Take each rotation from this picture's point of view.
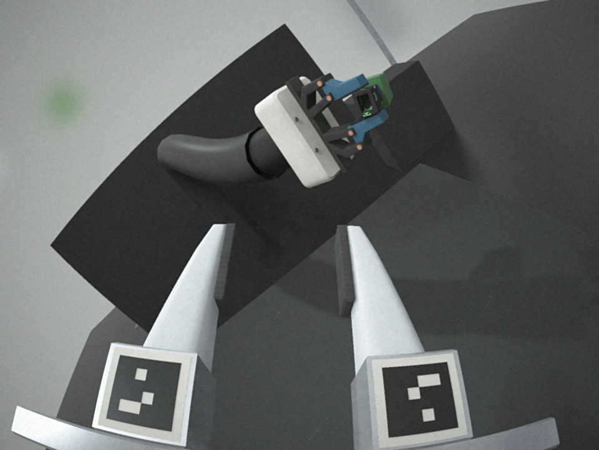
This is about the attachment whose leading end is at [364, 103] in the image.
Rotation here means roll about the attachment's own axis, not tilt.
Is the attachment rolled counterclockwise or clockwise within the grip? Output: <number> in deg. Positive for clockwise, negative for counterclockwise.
11
